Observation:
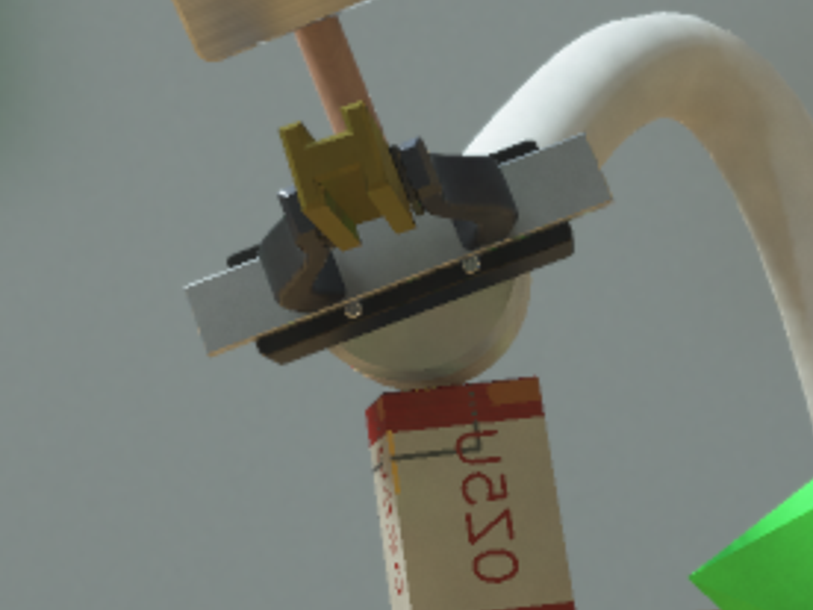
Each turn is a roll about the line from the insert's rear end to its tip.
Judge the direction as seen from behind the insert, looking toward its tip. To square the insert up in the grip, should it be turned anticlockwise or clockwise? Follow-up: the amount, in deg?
4° clockwise
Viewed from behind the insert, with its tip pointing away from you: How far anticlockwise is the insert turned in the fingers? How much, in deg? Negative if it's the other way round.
4
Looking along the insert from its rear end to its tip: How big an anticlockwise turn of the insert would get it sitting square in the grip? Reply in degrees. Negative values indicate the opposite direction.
-4
